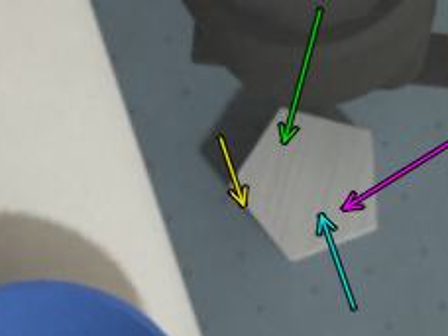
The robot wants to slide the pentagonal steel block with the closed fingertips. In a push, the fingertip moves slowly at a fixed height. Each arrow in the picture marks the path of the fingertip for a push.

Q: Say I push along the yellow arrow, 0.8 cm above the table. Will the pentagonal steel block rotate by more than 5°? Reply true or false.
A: true
